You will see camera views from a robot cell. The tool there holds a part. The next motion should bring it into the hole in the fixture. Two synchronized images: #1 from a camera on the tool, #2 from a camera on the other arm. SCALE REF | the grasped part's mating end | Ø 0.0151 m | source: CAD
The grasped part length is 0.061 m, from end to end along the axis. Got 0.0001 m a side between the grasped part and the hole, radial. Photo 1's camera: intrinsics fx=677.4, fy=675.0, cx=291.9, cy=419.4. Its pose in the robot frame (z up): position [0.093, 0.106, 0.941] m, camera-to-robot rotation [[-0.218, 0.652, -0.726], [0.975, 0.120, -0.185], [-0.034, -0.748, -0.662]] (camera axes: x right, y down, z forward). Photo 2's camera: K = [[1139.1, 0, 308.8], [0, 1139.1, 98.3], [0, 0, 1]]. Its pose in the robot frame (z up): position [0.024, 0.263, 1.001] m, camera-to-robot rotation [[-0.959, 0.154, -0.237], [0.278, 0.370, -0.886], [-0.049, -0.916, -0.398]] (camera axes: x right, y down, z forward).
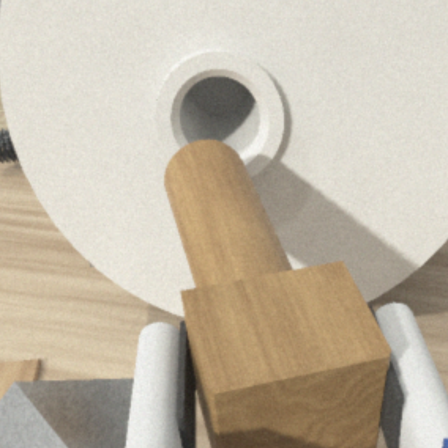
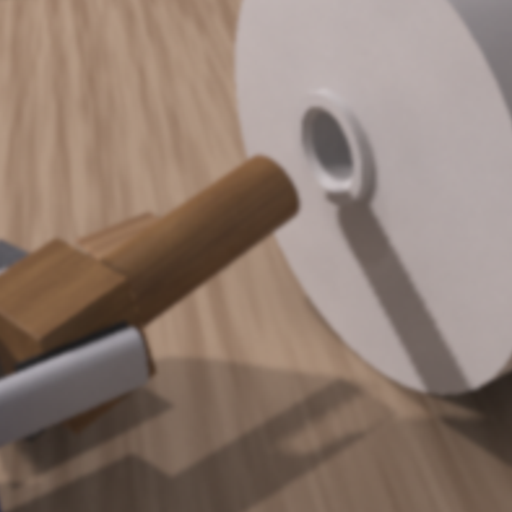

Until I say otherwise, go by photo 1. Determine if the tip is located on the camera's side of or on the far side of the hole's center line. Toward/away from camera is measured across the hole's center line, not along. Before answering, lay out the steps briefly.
Photo 1: tip at (205, 179), hole at (220, 122)
Photo 2: tip at (273, 187), hole at (326, 149)
Let g be the gap along the axis, d the offset away from photo 1's camera, and s the offset to the right in photo 1
s ≈ -3.1 mm
In photo 1 it looks 9.5 mm out along the axis: 0.3 g + 0.95 d + 0.03 s = 9.5
In photo 2 it looks 12.6 mm out along the axis: 0.86 g + 0.29 d - 0.41 s = 12.6
Solving: g = 10.9 mm, d = 6.6 mm
Final answer: far side
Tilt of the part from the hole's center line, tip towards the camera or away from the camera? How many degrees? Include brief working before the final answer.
Tip at (205, 179)
50 mm back along its center line: (278, 369)
If it were straight, that would be at (206, 333)
The difference has a component of 44.7 px away from the camera
At about 6.2 px/mm, that's 44.7 / 6.2 = 7.2 mm
Its back end leans asin(7.2 / 50) = 8° that way, so its tip points towards the camera
Final answer: towards, 8°
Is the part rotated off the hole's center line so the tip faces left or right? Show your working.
Tip at (205, 179)
50 mm back along its center line: (278, 369)
If it were straight, that would be at (206, 333)
The difference has a component of 72.3 px right
At about 7.61 px/mm, that's 72.3 / 7.61 = 9.5 mm
Its back end leans asin(9.5 / 50) = 11° that way, so its tip points left
Final answer: left
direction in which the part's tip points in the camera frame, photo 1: [-0.28, -0.74, 0.61]
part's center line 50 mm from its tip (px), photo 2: (75, 326)
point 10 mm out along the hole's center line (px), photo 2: (285, 163)
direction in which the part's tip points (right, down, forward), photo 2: [0.69, -0.45, 0.56]
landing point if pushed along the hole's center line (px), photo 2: (317, 171)
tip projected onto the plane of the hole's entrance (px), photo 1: (205, 157)
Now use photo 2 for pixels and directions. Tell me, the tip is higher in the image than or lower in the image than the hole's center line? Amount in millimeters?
lower, 3.6 mm
